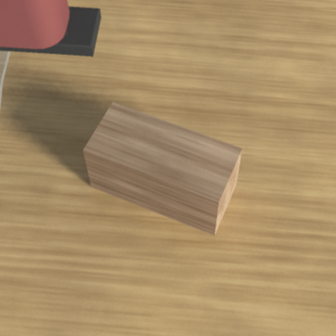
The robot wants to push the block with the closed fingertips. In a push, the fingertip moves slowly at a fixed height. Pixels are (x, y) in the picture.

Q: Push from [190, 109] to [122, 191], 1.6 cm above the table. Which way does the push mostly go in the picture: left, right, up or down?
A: down

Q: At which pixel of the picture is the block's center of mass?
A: [163, 168]

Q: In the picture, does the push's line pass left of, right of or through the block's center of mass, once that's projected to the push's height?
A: Left of it

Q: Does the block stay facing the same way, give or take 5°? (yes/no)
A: no
